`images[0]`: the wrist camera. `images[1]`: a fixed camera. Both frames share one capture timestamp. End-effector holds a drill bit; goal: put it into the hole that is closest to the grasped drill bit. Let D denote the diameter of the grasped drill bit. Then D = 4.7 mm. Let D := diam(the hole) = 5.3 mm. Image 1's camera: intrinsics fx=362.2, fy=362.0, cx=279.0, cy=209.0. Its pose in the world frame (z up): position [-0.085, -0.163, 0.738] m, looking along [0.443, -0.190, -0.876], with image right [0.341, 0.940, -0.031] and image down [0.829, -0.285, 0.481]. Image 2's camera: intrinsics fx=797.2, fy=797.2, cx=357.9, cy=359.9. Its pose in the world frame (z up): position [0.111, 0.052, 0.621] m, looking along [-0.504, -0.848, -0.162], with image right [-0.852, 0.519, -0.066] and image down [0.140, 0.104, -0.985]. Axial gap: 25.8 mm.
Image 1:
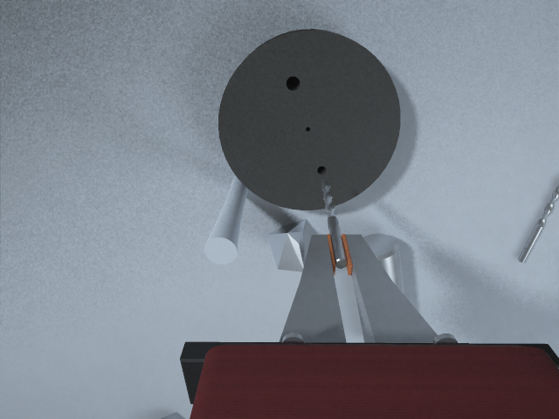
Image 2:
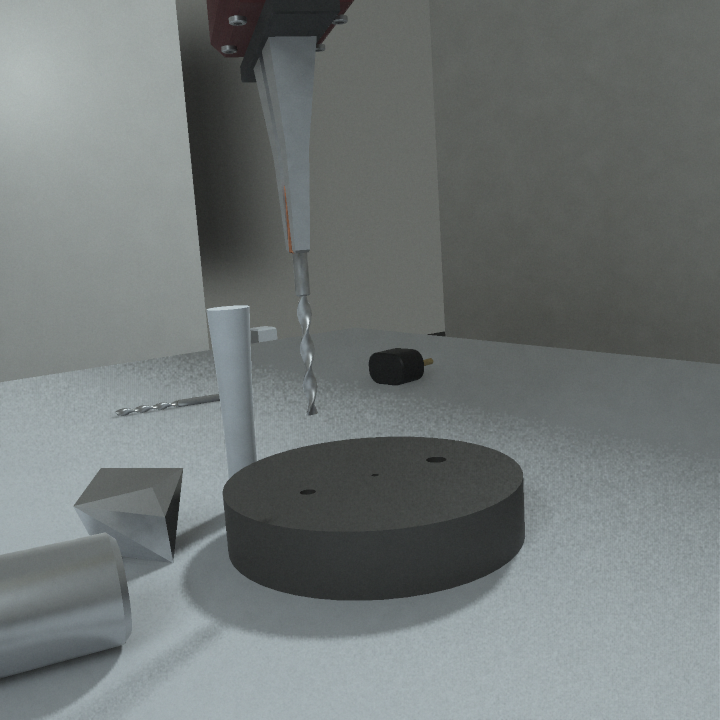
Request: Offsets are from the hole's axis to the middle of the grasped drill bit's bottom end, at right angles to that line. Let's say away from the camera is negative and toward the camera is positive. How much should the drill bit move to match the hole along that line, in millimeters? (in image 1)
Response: -3.3 mm
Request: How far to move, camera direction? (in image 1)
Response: 3.3 mm away from the camera.
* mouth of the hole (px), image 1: (321, 170)
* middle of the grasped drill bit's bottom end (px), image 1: (325, 183)
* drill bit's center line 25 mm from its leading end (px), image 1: (329, 205)
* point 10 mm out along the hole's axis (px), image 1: (322, 177)
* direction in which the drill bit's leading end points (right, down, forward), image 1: [0.03, -0.48, 0.88]
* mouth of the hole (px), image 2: (307, 492)
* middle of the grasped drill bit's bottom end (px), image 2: (312, 414)
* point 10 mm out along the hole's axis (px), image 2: (305, 462)
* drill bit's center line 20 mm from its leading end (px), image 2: (307, 353)
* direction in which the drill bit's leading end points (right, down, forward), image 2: [0.07, 0.98, 0.16]
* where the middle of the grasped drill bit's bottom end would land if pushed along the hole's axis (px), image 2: (318, 490)
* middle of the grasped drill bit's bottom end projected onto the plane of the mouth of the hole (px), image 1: (321, 164)
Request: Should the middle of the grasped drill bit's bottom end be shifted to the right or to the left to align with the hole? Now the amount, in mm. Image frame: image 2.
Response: 3.4 mm left
